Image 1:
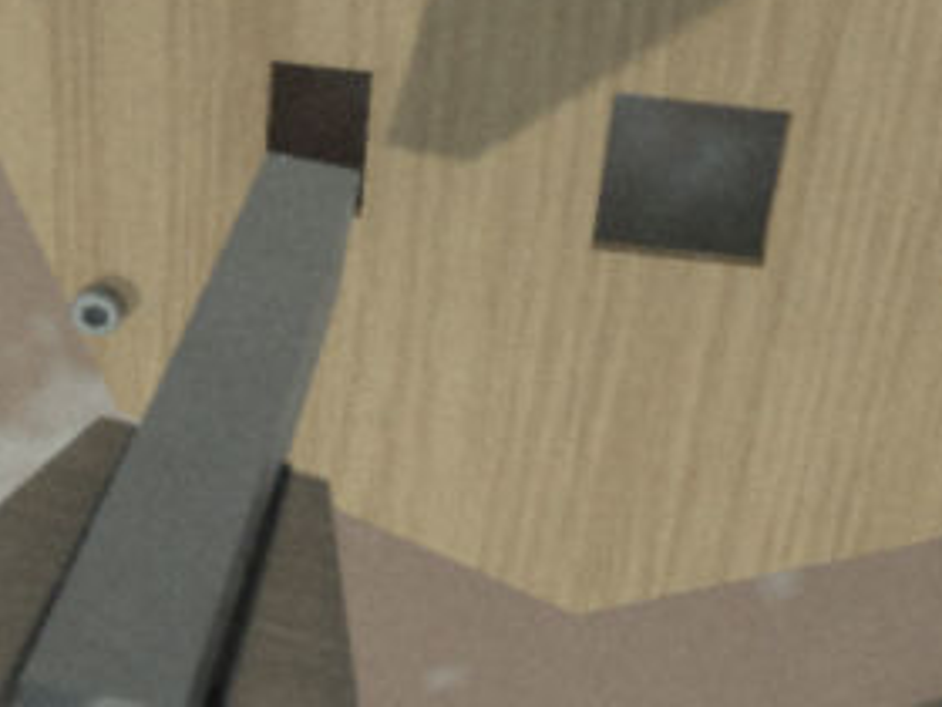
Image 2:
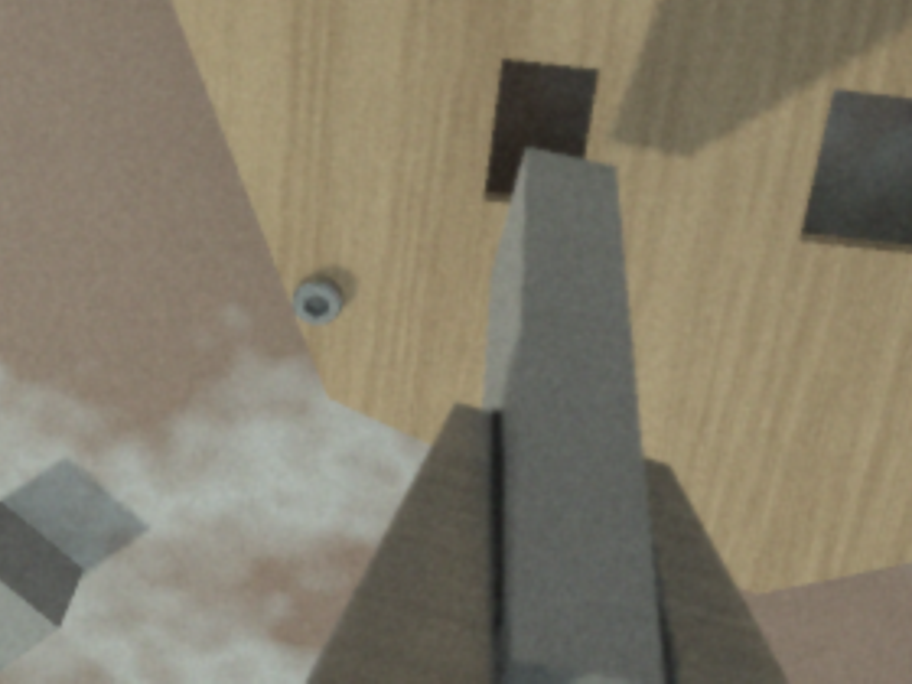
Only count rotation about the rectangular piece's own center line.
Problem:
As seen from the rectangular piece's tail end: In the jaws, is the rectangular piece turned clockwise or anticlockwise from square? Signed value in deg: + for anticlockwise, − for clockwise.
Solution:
7

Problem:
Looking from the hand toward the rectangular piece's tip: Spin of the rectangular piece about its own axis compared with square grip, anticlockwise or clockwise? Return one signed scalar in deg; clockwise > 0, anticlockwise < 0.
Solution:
-7

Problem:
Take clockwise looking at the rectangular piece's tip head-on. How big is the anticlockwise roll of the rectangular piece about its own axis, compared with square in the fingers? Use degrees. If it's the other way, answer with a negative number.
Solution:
-7
